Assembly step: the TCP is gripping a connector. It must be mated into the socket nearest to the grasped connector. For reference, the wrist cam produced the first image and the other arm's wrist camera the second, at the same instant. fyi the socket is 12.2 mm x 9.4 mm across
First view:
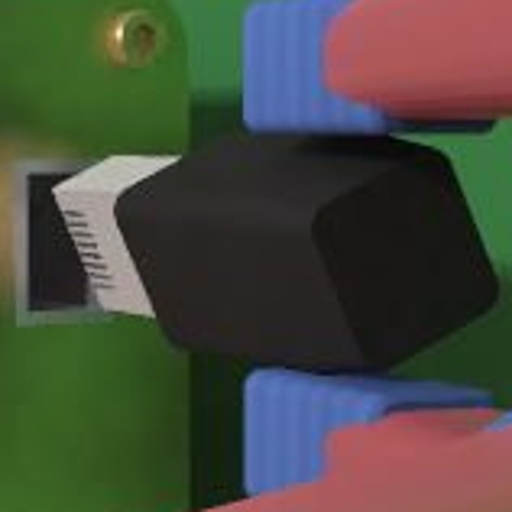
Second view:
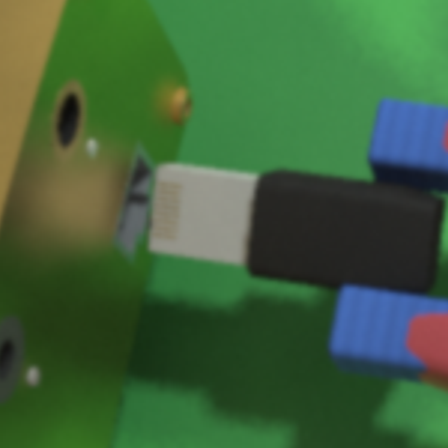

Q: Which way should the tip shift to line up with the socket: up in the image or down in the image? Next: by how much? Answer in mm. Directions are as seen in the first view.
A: Down, 1 mm
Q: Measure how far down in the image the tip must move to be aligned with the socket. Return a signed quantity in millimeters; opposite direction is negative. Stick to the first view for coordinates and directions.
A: 1
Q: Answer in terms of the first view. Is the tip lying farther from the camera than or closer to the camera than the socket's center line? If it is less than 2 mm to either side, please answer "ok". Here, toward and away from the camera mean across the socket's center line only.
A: Farther
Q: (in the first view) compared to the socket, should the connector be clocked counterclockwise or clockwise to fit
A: clockwise
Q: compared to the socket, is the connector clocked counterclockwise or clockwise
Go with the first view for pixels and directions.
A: counterclockwise
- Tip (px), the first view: (106, 231)
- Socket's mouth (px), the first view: (64, 241)
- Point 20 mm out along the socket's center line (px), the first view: (191, 256)
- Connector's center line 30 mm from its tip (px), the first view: (323, 251)
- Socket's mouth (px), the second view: (134, 203)
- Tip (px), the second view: (159, 206)
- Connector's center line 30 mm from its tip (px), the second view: (370, 236)
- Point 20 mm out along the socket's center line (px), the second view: (273, 224)
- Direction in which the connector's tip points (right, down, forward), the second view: [-0.99, -0.14, 0.06]
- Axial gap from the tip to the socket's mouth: 3 mm
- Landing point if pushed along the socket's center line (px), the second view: (141, 203)
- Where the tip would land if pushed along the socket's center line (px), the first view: (90, 230)
